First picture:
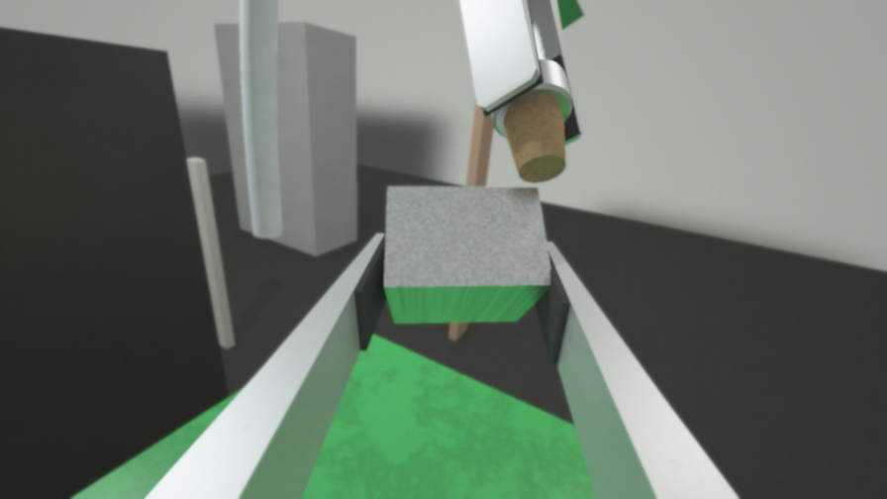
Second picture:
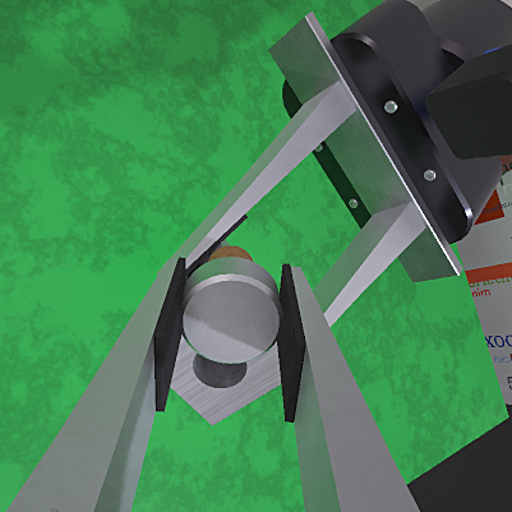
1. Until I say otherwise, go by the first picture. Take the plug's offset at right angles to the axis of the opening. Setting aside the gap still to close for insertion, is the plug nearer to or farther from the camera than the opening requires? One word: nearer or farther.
nearer
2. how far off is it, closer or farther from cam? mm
closer, 19.0 mm
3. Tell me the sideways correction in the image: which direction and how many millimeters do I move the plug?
Left, 29.4 mm
